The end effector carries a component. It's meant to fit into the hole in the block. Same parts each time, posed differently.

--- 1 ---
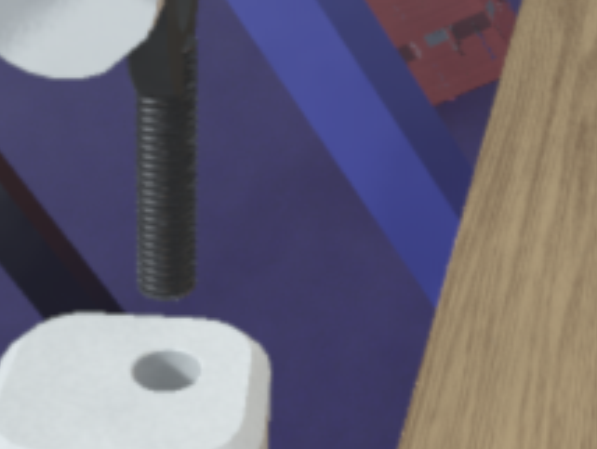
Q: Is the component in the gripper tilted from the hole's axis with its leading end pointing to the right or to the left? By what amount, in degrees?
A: 0 degrees
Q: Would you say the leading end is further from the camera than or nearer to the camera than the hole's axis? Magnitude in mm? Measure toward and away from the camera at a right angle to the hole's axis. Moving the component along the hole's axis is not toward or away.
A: 0.0 mm
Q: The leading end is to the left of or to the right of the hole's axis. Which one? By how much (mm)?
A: 0.0 mm
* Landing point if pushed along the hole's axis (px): (167, 369)
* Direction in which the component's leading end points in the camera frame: [-0.05, 0.93, 0.38]

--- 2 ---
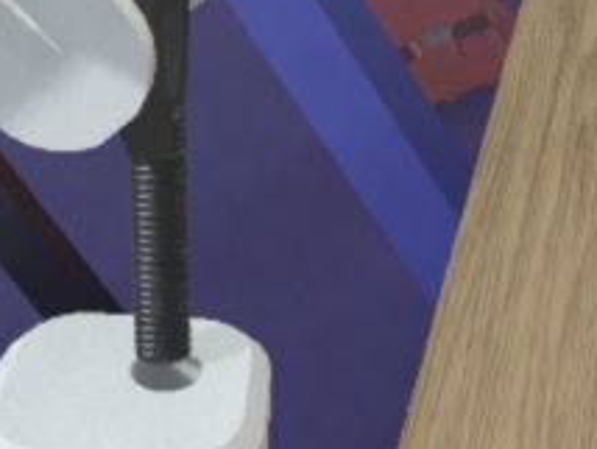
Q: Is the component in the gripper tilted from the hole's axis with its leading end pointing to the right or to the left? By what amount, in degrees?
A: Right, 1 degree
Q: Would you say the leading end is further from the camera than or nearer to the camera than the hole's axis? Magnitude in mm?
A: Further, 1.2 mm
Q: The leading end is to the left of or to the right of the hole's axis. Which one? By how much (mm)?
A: Left, 0.4 mm
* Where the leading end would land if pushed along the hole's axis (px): (163, 362)
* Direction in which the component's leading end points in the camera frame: [-0.01, 0.96, 0.27]

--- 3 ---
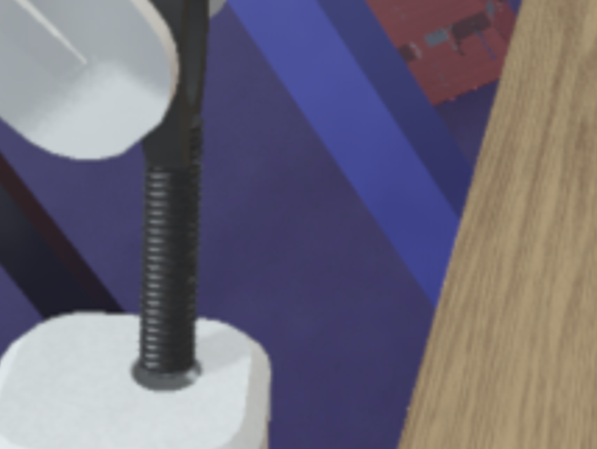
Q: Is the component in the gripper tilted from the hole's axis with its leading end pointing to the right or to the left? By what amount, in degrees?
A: Left, 2 degrees
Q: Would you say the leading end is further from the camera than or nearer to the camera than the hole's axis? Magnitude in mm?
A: Nearer, 0.1 mm
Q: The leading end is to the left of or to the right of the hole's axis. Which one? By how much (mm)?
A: 0.0 mm
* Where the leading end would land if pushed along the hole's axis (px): (166, 369)
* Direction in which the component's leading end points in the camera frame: [-0.06, 0.97, 0.23]

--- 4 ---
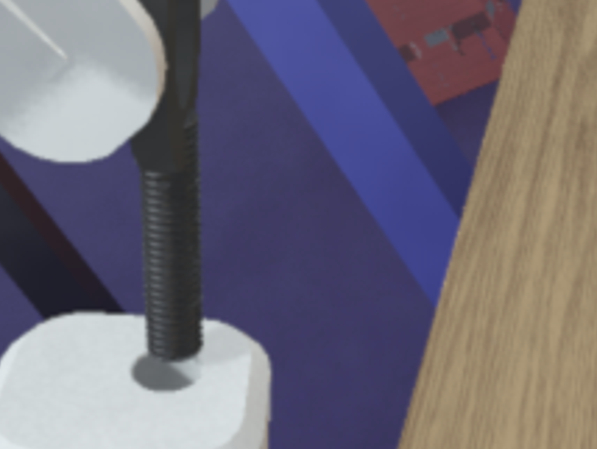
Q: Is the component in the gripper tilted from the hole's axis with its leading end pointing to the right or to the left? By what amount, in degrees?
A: Right, 1 degree
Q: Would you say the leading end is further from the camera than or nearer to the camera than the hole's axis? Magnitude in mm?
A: Further, 1.3 mm
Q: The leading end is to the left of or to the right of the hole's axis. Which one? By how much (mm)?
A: Right, 0.8 mm
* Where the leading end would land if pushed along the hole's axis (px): (174, 361)
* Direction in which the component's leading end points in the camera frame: [-0.03, 0.93, 0.38]

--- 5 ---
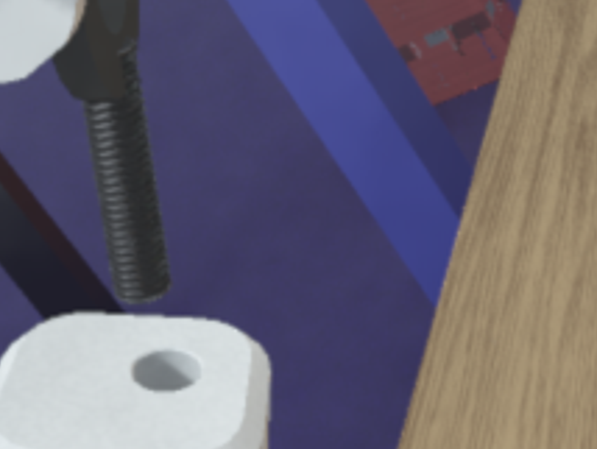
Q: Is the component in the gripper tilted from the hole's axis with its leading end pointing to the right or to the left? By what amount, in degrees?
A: Right, 7 degrees
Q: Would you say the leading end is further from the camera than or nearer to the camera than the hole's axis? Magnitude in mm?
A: Further, 1.2 mm
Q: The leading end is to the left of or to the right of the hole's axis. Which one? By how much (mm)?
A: Left, 2.3 mm
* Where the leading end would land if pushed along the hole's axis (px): (144, 362)
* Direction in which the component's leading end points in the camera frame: [0.08, 0.93, 0.36]

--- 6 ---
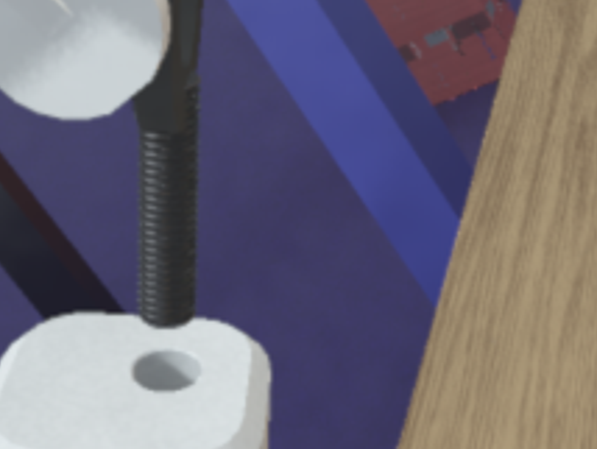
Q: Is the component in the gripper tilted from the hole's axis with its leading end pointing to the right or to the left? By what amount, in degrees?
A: Left, 1 degree
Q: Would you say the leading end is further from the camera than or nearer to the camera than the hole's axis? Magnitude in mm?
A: Further, 1.4 mm
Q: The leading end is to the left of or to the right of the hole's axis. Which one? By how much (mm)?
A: 0.0 mm
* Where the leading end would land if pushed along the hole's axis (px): (167, 360)
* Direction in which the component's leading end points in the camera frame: [-0.06, 0.93, 0.37]

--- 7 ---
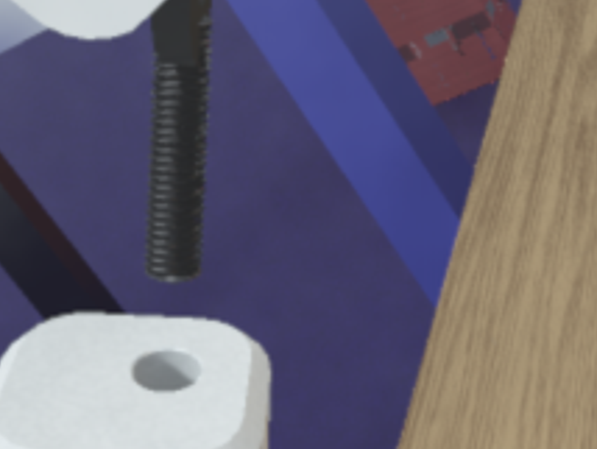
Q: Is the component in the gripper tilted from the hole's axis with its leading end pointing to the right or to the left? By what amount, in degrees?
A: Left, 2 degrees
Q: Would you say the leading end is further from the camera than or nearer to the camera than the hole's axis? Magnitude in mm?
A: Further, 2.8 mm
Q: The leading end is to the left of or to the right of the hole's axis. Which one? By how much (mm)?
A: Right, 0.6 mm
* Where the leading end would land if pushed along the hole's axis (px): (172, 352)
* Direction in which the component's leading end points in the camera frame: [-0.07, 0.98, 0.20]

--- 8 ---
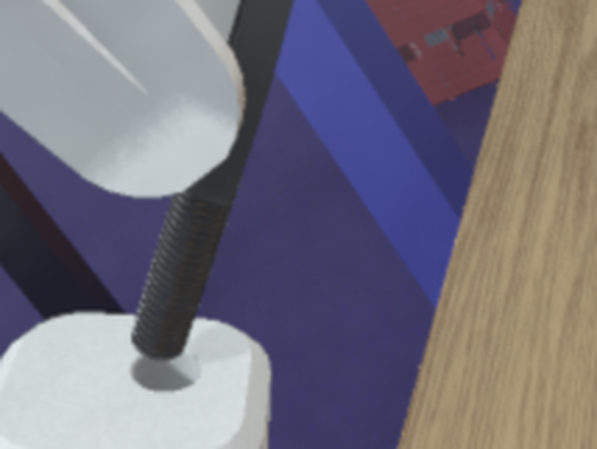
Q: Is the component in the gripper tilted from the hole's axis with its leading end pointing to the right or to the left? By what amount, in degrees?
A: Left, 13 degrees
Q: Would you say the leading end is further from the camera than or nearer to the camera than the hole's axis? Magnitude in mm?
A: Further, 1.1 mm
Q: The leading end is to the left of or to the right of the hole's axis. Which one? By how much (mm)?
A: Left, 0.9 mm
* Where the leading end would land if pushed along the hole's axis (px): (158, 363)
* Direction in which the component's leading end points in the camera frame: [-0.30, 0.83, 0.47]
